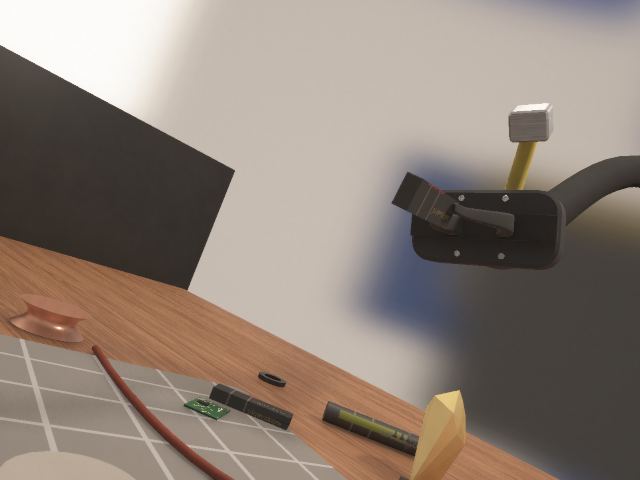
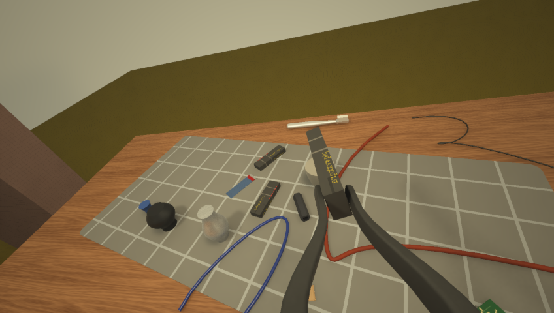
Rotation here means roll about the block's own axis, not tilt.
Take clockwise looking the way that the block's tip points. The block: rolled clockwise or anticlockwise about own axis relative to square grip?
Anticlockwise
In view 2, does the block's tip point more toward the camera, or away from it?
Away
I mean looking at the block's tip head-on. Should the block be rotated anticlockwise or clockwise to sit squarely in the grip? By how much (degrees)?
Anticlockwise, 24 degrees
